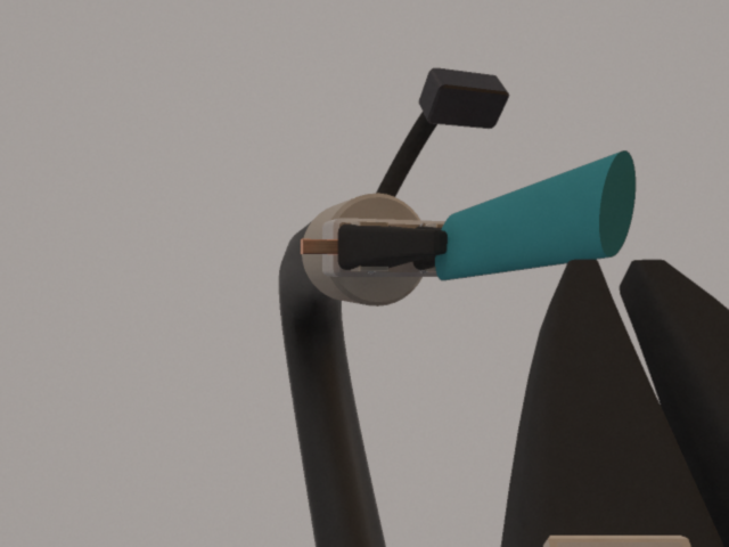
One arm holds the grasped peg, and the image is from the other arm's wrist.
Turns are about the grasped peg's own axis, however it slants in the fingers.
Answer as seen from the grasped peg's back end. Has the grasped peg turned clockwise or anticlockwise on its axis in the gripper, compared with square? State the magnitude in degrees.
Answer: 15 degrees anticlockwise
